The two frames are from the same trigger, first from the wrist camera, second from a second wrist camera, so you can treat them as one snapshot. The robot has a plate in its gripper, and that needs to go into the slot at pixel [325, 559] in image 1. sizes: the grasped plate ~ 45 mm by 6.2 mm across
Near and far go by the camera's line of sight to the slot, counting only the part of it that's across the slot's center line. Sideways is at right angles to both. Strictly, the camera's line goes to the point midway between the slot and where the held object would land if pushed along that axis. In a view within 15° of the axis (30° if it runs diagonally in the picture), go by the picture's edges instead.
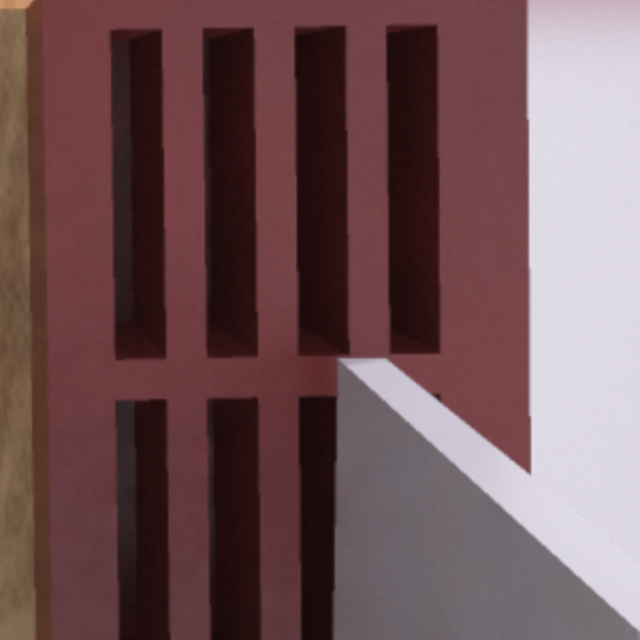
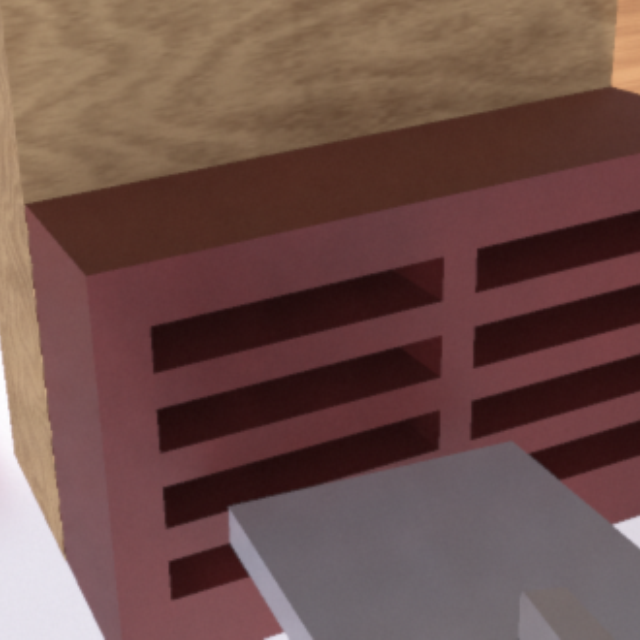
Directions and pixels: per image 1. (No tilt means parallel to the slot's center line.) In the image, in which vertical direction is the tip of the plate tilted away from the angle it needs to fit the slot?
Up

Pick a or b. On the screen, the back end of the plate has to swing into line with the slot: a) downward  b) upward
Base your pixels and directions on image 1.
b

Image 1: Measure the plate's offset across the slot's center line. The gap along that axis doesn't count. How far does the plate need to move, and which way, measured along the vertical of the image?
7.6 mm toward the bottom

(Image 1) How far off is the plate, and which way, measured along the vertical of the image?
7.6 mm toward the top

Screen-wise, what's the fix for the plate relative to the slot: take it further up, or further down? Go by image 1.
Take it further down on the screen.

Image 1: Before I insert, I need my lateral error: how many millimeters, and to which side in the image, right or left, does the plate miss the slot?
2.4 mm, right

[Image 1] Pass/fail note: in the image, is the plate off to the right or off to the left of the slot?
Off to the right

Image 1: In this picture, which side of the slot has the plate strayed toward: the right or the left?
It has strayed toward the right.
